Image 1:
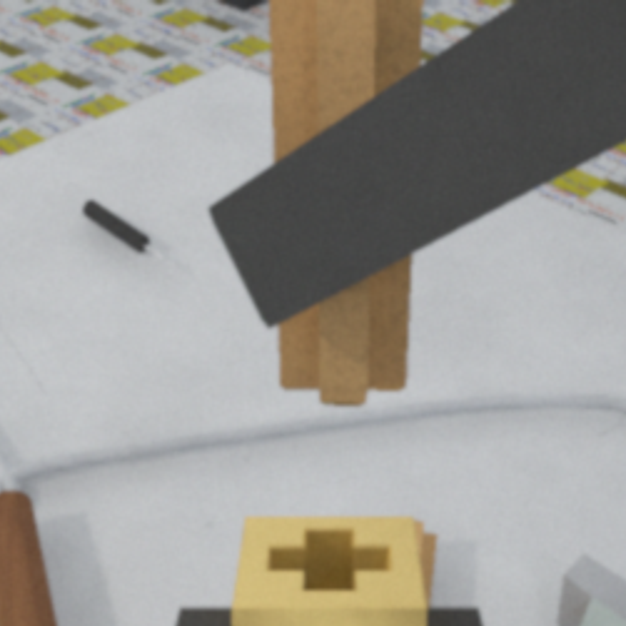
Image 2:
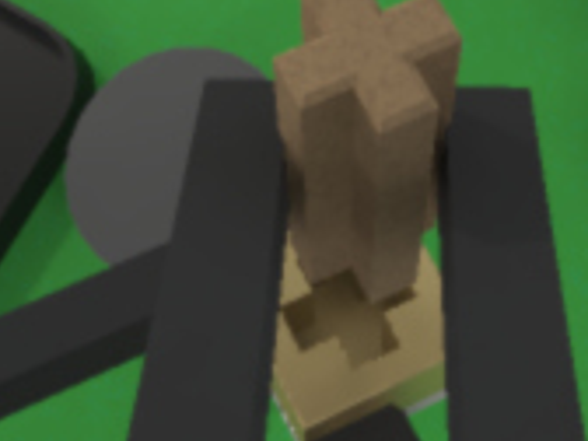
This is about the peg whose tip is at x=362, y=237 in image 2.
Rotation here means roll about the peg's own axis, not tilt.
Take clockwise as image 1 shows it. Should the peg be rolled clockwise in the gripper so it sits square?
Yes

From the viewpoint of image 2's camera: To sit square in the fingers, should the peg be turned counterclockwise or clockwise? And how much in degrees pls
28 degrees clockwise

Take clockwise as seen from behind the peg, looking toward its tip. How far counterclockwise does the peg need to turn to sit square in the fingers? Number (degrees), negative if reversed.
-28
